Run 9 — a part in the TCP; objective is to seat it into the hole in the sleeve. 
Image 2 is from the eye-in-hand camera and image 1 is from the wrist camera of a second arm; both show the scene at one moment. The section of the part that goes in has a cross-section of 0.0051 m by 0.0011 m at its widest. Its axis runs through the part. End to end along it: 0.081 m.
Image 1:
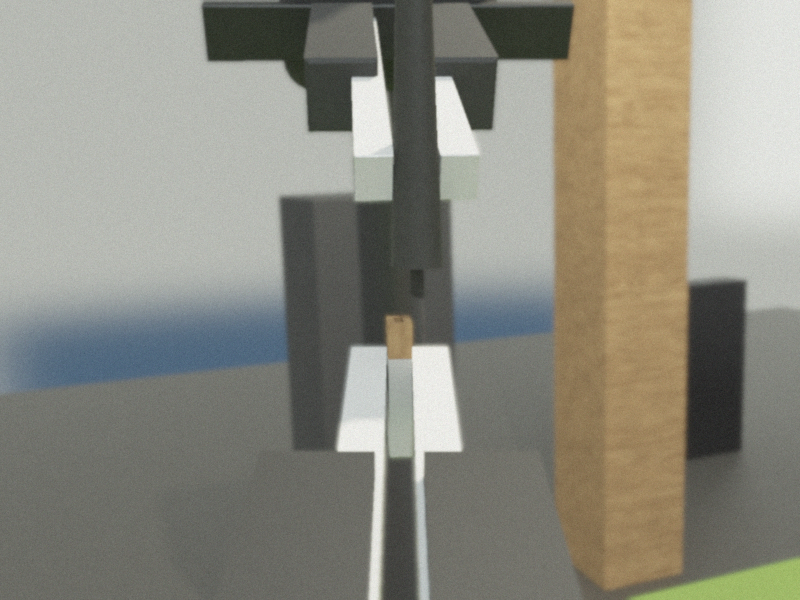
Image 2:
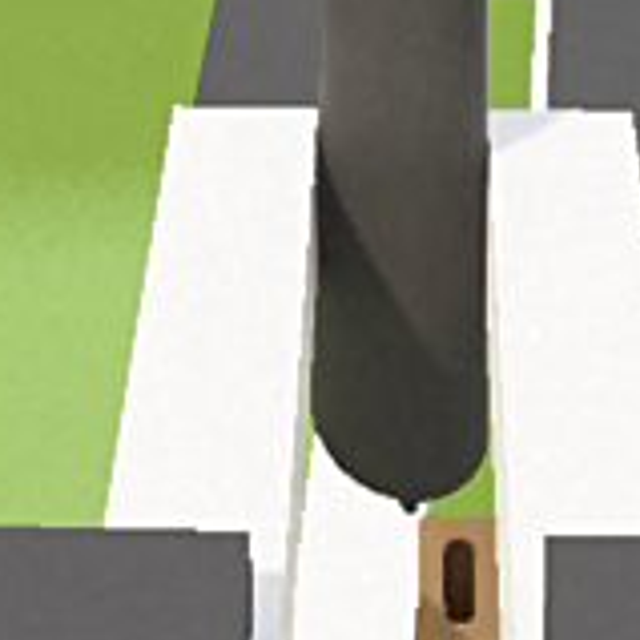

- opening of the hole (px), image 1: [398, 319]
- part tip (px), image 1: [417, 296]
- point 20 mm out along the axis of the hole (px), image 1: [397, 218]
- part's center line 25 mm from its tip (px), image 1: [415, 166]
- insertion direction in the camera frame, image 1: [0.01, 0.99, 0.16]
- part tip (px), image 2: [398, 482]
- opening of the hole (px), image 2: [459, 580]
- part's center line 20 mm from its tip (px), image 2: [401, 244]
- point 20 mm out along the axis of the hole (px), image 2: [465, 351]
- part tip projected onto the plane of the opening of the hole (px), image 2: [397, 536]
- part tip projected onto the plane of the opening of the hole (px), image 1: [417, 321]
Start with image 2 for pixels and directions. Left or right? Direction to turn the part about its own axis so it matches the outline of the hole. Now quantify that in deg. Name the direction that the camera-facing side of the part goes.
left, 20 degrees
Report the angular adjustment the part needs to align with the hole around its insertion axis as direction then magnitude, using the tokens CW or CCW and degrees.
CW 20
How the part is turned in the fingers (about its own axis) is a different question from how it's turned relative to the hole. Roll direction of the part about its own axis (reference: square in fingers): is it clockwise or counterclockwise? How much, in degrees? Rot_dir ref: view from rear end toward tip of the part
counterclockwise, 20 degrees
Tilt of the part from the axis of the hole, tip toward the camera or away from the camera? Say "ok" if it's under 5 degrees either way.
ok
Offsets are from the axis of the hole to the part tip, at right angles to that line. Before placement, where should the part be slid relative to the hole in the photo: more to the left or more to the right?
It should be slid more to the right.
